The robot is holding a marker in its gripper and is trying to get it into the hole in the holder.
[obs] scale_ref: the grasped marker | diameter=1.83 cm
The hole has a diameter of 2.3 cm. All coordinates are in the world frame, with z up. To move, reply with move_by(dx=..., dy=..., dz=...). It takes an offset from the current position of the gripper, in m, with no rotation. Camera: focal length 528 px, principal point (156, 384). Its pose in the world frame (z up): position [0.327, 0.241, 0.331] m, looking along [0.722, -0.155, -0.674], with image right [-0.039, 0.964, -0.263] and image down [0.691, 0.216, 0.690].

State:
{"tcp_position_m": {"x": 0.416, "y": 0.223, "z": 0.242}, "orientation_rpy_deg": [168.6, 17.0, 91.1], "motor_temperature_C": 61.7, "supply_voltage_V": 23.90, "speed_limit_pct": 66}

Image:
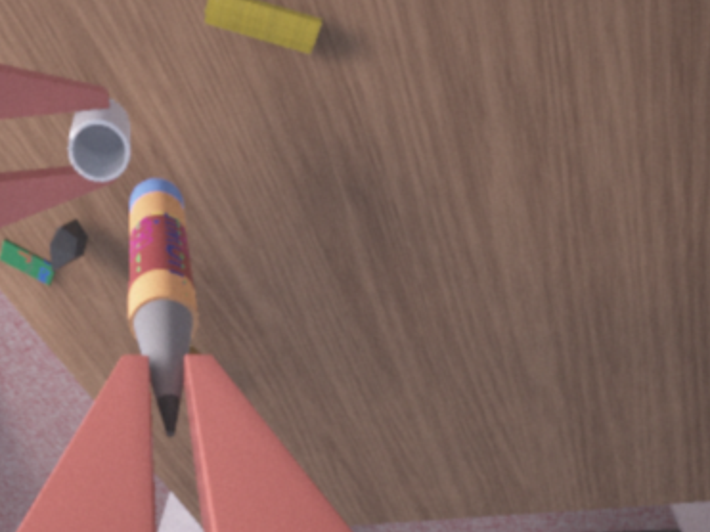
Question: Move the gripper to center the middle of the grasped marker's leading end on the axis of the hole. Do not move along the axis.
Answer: move_by(dx=0.006, dy=-0.022, dz=0.007)
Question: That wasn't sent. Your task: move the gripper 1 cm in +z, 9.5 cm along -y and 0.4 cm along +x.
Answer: move_by(dx=0.004, dy=-0.095, dz=0.010)
